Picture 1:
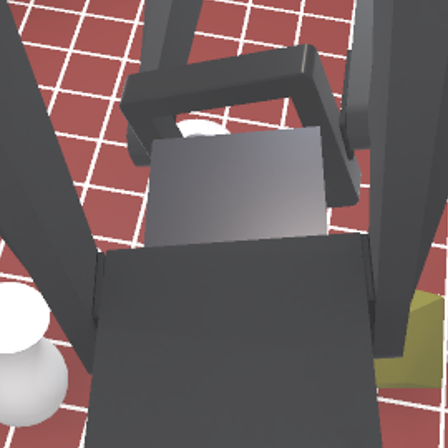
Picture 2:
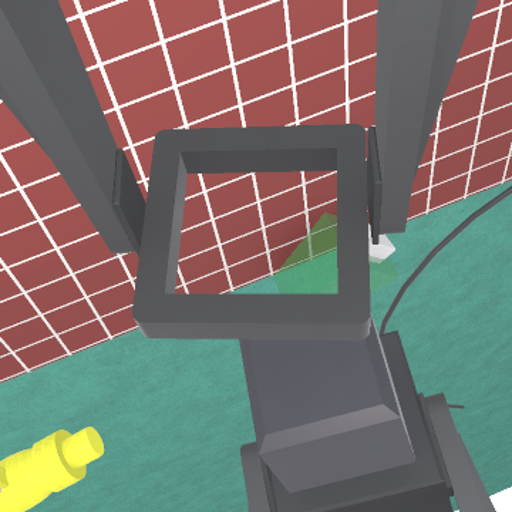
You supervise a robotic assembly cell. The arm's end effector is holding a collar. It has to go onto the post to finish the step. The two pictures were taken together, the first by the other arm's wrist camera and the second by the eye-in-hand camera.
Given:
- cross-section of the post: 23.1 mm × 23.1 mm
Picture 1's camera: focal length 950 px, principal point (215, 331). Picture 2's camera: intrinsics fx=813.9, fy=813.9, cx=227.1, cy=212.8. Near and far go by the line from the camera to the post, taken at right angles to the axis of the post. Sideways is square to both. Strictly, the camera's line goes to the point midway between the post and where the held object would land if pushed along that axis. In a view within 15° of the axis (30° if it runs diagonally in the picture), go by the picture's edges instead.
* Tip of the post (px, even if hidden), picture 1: (243, 183)
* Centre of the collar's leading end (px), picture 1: (243, 157)
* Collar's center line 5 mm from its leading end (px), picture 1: (247, 135)
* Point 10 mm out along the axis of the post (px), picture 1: (243, 138)
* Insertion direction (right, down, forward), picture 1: [-0.02, 0.80, -0.60]
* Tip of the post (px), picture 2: (311, 365)
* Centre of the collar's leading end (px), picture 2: (258, 238)
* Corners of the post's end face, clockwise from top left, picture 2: (246, 330), (353, 300), (383, 404), (265, 434)
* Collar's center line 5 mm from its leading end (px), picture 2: (254, 222)
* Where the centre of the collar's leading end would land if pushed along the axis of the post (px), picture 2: (288, 300)
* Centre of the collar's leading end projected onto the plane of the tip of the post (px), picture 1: (243, 243)
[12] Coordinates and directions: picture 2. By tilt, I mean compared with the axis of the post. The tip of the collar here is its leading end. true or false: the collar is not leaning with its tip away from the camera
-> false
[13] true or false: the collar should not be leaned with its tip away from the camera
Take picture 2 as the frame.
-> true
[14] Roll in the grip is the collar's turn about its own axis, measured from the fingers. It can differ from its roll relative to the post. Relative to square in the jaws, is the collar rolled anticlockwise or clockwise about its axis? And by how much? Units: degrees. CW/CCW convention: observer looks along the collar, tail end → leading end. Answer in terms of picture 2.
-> 4° clockwise
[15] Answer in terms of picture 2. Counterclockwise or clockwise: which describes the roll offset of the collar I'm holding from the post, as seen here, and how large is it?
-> Clockwise, 13°.
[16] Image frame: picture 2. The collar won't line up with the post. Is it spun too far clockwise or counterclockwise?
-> It's spun 13° too far clockwise.
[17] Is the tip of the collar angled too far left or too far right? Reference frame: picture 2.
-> Too far left
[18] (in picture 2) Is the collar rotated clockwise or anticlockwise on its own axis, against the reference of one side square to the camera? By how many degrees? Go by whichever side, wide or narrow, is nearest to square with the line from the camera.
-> 13° clockwise
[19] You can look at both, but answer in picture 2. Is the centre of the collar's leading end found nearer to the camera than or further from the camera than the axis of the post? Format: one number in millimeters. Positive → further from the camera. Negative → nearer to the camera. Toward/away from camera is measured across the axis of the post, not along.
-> 13.0
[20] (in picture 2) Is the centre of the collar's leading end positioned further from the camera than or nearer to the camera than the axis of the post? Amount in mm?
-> 13.0 mm further
